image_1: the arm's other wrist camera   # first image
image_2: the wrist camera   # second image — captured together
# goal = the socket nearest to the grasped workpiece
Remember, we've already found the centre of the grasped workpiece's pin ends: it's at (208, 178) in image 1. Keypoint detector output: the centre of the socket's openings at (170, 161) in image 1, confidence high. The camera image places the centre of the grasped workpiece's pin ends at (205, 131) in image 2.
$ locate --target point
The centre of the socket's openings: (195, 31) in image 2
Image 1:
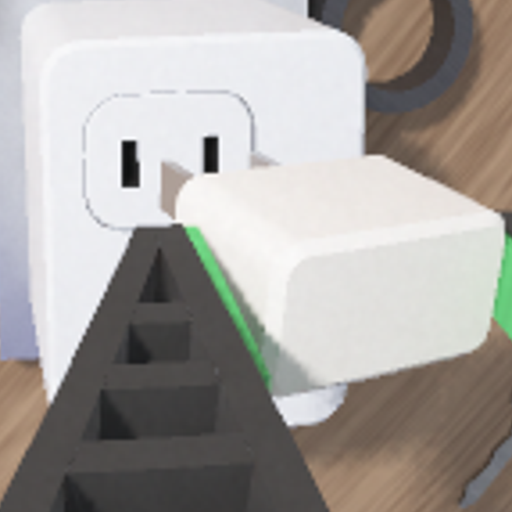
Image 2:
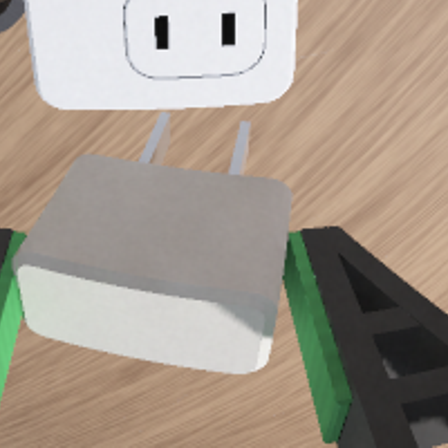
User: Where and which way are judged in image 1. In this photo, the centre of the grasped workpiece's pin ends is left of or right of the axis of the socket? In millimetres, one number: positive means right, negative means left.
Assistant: 0

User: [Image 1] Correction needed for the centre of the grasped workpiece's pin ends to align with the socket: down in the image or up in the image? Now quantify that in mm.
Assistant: down, 5 mm

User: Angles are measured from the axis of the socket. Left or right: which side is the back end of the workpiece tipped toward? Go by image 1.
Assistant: Right

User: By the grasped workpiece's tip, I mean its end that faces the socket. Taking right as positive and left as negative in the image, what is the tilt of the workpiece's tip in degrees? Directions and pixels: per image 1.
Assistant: -14.2°

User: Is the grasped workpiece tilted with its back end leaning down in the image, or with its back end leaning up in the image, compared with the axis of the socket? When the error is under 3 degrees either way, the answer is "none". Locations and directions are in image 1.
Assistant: none
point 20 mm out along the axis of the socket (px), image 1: (199, 200)
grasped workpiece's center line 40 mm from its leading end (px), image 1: (392, 304)
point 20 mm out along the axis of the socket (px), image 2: (202, 89)
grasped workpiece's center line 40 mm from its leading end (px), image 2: (138, 320)
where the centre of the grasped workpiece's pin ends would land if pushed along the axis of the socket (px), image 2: (195, 52)
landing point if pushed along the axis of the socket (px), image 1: (170, 131)

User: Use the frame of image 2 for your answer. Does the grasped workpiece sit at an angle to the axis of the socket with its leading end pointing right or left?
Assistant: right

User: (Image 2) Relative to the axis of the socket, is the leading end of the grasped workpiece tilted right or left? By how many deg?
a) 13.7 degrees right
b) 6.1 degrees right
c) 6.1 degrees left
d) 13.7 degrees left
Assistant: a
